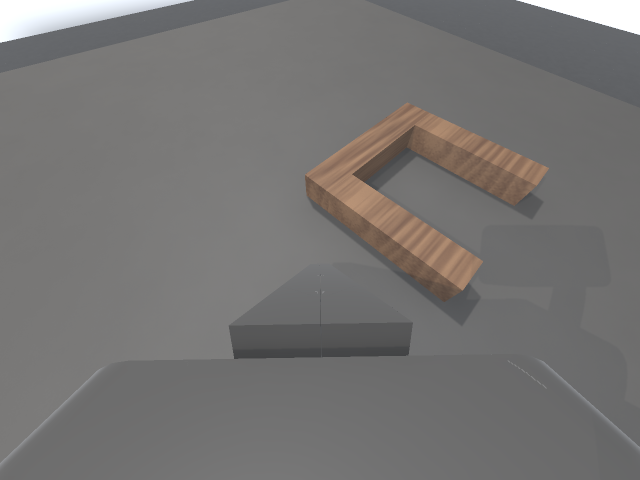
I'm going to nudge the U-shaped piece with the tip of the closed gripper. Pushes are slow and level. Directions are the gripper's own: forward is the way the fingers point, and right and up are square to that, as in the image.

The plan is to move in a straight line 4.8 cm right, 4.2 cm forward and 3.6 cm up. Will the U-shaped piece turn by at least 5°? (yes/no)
no

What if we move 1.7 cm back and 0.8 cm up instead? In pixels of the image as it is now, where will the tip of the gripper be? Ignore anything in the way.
(320, 276)
